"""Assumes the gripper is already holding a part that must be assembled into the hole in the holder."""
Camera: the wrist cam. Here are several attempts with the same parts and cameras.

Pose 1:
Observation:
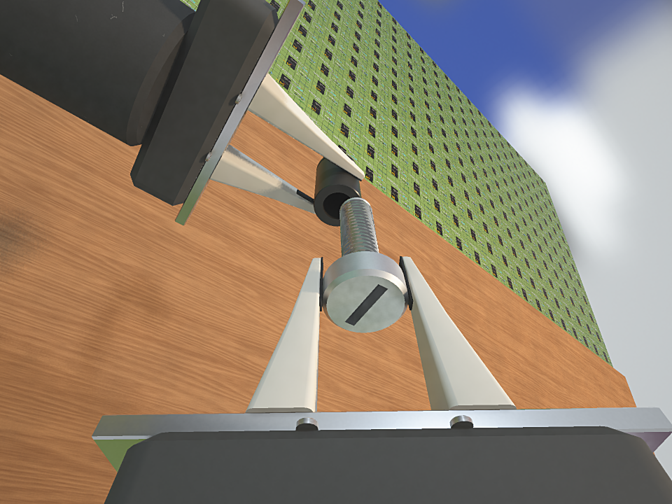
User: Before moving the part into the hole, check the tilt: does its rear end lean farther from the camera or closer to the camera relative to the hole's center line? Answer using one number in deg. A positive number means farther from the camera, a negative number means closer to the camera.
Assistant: 0
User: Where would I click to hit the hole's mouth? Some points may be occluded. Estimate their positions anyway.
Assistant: (337, 206)

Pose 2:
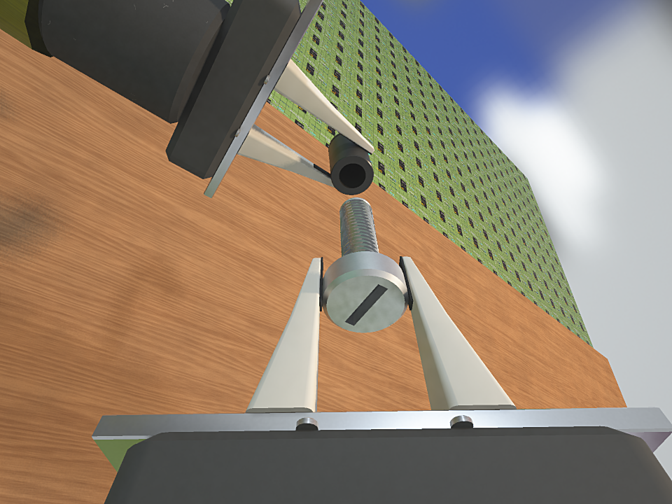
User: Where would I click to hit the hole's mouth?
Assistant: (352, 176)

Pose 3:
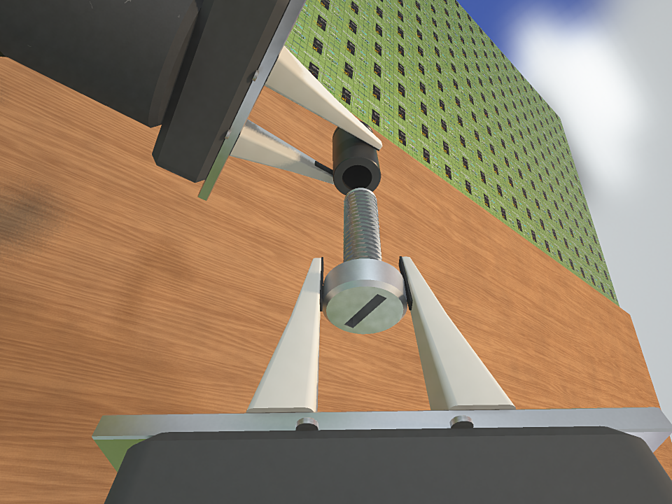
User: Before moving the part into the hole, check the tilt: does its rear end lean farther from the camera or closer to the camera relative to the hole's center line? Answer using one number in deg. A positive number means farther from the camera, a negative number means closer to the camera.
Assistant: -1
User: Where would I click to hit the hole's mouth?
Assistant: (357, 178)

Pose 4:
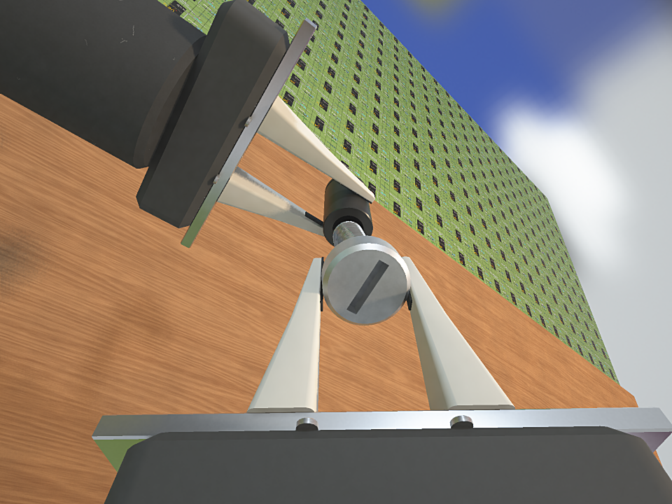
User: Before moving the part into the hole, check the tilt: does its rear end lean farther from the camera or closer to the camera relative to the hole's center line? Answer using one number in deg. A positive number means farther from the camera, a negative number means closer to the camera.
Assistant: -16
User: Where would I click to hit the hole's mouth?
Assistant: (347, 229)

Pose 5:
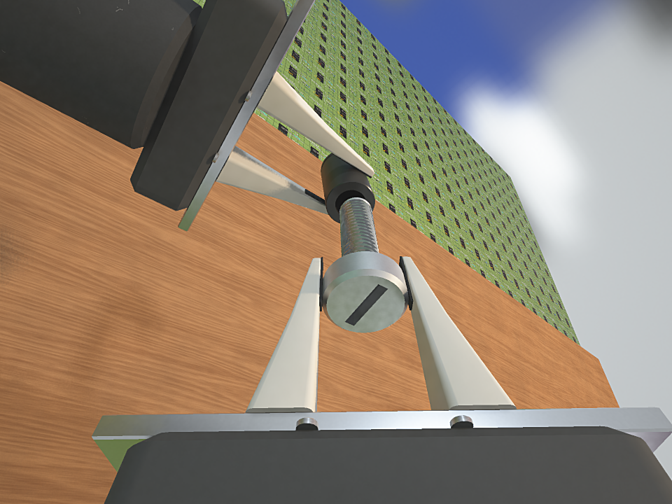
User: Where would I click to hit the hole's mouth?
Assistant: (350, 204)
